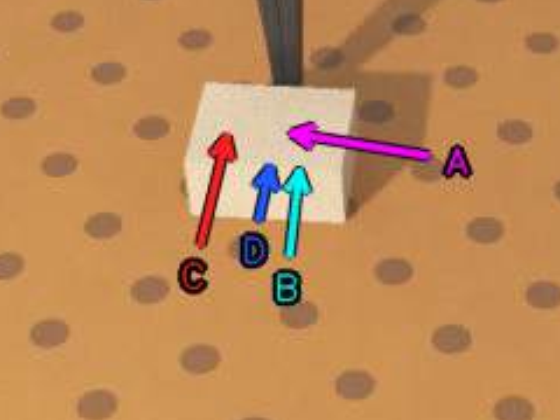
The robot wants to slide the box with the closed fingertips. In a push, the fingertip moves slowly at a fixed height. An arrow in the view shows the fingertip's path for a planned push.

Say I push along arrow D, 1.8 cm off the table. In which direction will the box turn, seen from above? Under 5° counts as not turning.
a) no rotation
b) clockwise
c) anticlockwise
a

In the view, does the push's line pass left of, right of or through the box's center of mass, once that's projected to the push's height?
Through it

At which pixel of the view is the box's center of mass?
[273, 152]

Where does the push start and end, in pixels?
From [258, 219] to [269, 168]
